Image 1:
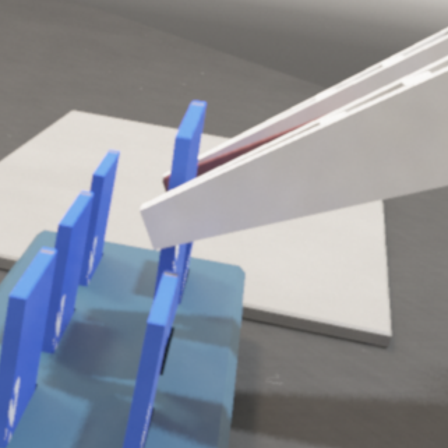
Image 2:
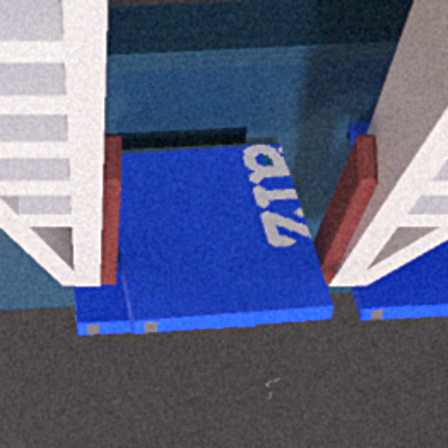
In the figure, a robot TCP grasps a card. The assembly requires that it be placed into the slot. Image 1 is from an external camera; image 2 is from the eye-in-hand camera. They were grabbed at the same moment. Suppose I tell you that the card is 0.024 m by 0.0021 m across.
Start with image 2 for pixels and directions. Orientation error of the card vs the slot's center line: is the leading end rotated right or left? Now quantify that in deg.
Left, 3°
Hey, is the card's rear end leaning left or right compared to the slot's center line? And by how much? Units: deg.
Right, 3°
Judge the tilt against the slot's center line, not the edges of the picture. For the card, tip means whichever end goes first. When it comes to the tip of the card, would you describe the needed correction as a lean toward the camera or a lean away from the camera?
Away
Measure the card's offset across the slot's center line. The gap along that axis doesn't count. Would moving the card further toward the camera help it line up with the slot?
Yes
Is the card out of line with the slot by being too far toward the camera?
No
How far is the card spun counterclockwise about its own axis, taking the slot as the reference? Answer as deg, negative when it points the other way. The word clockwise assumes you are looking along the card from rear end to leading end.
-1
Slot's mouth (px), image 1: (160, 348)
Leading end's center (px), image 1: (162, 333)
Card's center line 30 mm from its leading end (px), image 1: (189, 132)
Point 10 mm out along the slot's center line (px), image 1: (173, 286)
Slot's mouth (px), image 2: (155, 139)
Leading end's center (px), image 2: (190, 155)
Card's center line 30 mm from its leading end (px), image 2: (230, 309)
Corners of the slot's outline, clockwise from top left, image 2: (64, 135), (247, 126), (245, 143), (65, 152)
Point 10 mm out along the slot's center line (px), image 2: (162, 183)
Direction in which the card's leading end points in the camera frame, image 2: [-0.12, -0.77, 0.63]
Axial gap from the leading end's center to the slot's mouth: 0.38 cm
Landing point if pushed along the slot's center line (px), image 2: (187, 139)
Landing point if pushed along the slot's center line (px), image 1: (157, 356)
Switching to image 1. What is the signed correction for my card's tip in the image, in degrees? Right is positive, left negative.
-3°
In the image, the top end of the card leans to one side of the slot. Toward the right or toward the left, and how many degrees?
Toward the left, 3°
